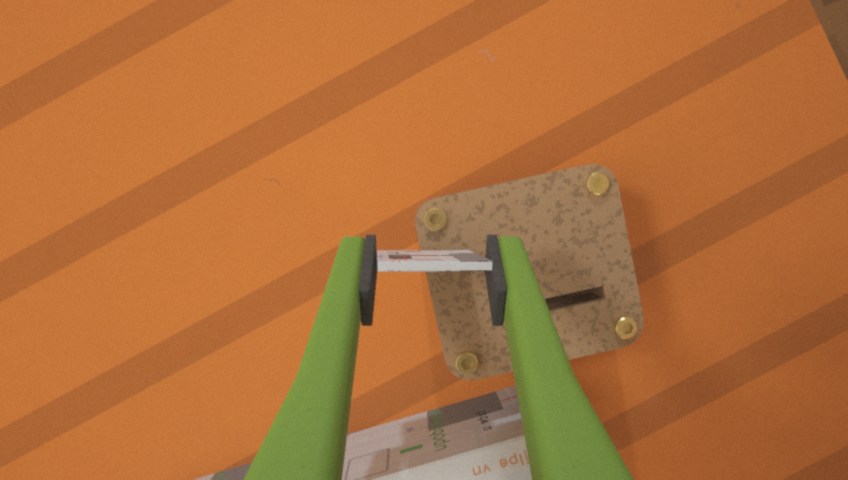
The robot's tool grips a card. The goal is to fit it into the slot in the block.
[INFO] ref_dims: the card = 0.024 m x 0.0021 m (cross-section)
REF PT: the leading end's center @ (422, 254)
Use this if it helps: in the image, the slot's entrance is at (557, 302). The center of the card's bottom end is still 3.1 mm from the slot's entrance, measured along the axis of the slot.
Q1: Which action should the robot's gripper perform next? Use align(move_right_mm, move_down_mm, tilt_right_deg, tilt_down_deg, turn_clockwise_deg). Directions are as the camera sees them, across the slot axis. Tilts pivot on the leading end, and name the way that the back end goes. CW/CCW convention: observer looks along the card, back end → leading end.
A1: align(36.4, 13.5, -3, 1, -12)
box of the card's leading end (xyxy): [376, 250, 468, 258]
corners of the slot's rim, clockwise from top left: (509, 306), (602, 285), (605, 299), (512, 320)
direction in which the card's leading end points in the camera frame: [-0.08, -0.06, 1.00]
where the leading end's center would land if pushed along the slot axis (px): (422, 253)
